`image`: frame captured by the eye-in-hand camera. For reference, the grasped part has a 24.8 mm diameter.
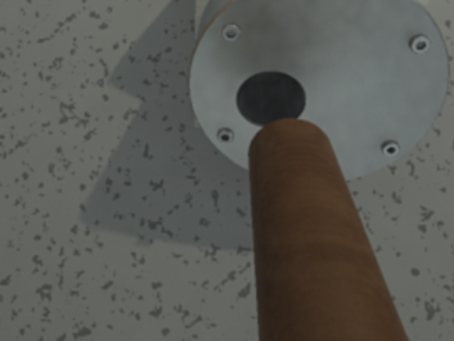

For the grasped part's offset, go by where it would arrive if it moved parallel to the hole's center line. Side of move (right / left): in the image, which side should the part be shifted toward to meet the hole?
Left
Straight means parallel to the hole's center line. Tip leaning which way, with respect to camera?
Away from the camera.
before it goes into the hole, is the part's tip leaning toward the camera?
no
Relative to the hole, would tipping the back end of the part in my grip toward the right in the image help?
No
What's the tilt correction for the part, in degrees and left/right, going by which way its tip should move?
3° right
